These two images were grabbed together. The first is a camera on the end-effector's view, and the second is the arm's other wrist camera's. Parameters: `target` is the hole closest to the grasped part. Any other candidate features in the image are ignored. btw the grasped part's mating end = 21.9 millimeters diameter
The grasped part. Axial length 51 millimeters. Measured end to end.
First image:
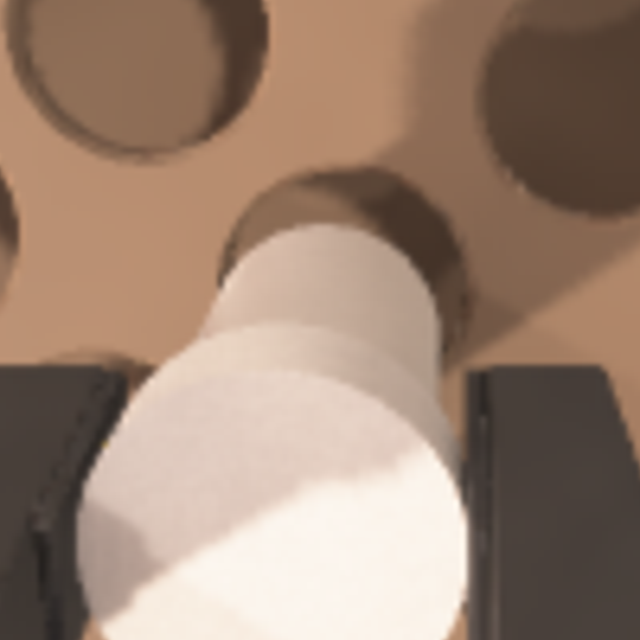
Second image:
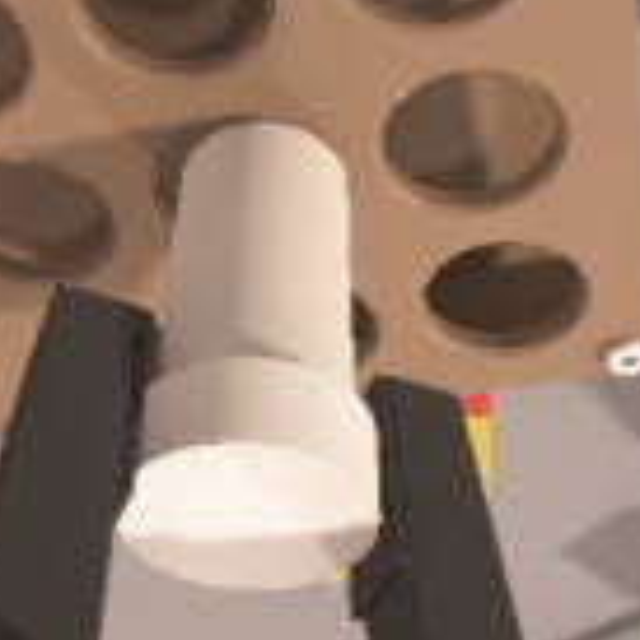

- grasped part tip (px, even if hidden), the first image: (327, 331)
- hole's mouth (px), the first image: (347, 290)
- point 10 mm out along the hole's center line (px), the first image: (340, 319)
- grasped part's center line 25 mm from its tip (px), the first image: (305, 420)
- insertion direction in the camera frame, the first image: [0.00, -0.33, 0.95]
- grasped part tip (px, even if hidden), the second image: (264, 181)
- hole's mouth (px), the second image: (241, 187)
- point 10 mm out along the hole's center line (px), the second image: (238, 238)
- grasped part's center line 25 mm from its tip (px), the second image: (256, 323)
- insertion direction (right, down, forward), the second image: [0.03, -0.63, 0.77]
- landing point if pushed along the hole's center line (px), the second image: (264, 173)
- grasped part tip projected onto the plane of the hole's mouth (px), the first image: (328, 326)

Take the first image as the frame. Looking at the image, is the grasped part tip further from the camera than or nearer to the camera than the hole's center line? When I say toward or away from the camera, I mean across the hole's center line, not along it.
further

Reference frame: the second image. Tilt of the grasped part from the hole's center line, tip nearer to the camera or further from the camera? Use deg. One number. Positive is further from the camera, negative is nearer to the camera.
0.1
